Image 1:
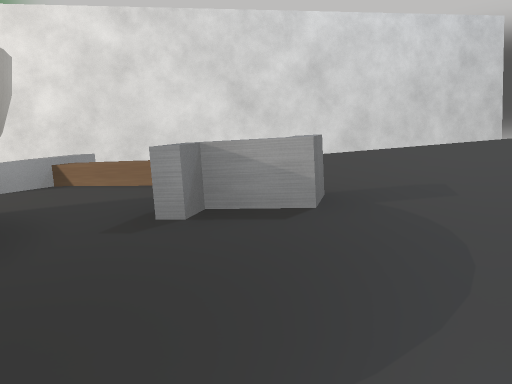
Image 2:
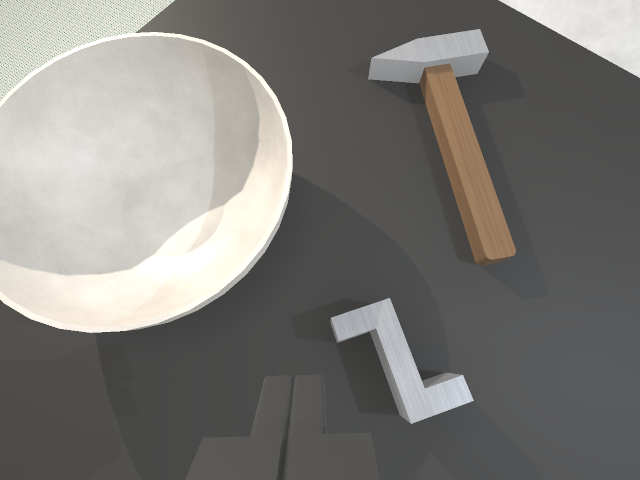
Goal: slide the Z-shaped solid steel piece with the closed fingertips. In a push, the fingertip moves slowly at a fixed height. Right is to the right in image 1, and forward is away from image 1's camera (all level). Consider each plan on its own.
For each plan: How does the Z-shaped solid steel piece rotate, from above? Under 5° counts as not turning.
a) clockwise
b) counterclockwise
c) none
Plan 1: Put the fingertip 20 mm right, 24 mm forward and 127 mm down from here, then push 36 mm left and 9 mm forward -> a
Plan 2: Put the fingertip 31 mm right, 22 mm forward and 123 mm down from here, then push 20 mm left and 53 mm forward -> b
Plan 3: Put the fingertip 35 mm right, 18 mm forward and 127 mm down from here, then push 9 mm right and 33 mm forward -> b
